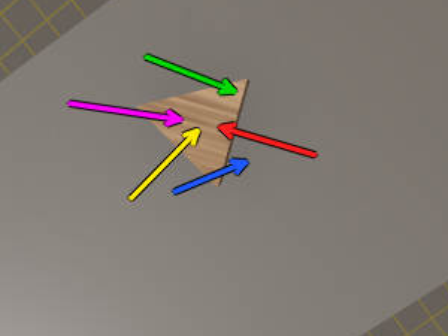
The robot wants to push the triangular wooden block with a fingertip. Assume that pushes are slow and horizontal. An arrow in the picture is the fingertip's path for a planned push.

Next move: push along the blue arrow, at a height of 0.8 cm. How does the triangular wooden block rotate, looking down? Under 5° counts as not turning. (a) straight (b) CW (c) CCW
c
